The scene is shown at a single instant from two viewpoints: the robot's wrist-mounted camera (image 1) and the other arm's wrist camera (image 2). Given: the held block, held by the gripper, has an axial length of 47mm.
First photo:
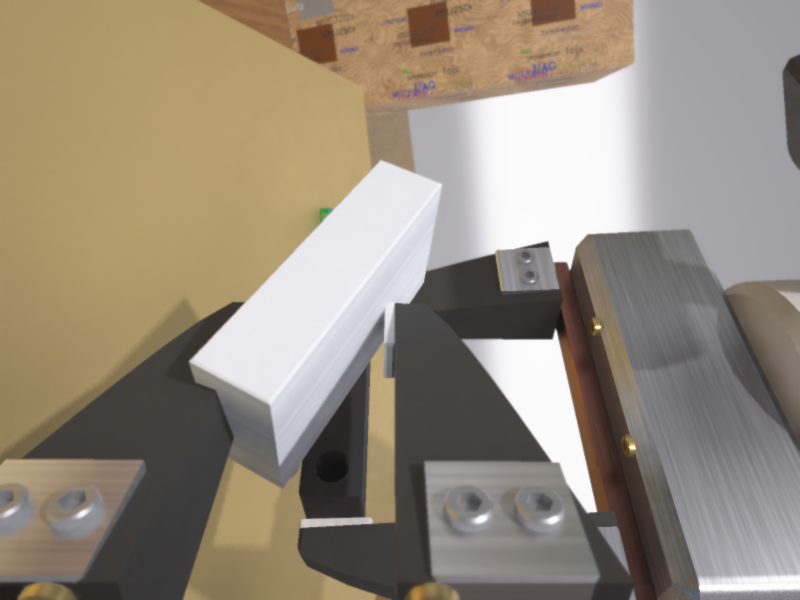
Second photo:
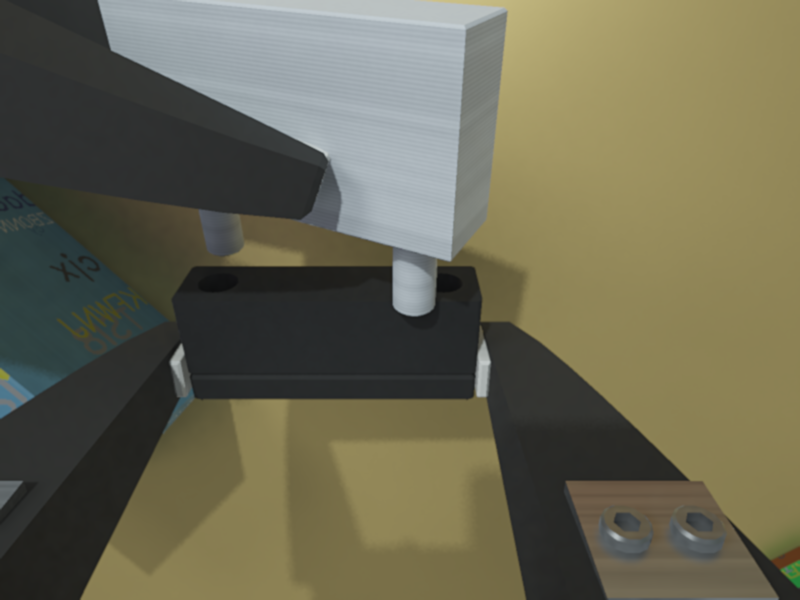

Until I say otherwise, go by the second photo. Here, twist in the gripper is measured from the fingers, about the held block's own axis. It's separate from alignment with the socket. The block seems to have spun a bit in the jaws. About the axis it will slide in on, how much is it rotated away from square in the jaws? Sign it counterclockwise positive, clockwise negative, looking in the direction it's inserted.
-27°
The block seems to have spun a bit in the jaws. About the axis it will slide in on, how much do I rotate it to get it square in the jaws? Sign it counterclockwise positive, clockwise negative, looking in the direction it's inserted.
27°
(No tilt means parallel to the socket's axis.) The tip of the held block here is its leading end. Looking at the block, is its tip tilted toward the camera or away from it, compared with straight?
away
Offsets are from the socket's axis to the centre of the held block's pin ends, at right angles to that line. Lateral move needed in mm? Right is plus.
3.1 mm
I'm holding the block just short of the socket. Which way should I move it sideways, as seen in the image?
Right.
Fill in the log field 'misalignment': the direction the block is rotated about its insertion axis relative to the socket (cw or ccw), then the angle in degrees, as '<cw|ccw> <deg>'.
cw 27
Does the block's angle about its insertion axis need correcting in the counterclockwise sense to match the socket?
Yes.
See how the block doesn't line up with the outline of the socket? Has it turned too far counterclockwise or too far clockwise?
clockwise
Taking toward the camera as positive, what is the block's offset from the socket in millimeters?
-1.3 mm
